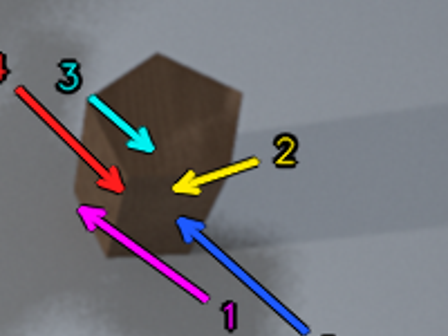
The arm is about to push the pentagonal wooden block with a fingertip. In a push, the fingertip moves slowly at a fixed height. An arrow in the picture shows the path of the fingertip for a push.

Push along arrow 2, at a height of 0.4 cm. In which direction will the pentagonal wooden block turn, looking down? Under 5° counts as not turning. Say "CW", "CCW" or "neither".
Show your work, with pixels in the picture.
The push goes from [255, 161] to [177, 188].
In the picture, it goes mostly left.
The center of mass is at [153, 166]. Projected to the push's height, it's at [142, 199].
The push's line passes through the center of mass.
Pushing left, through the center of mass, slides it with almost no turn.
Answer: neither
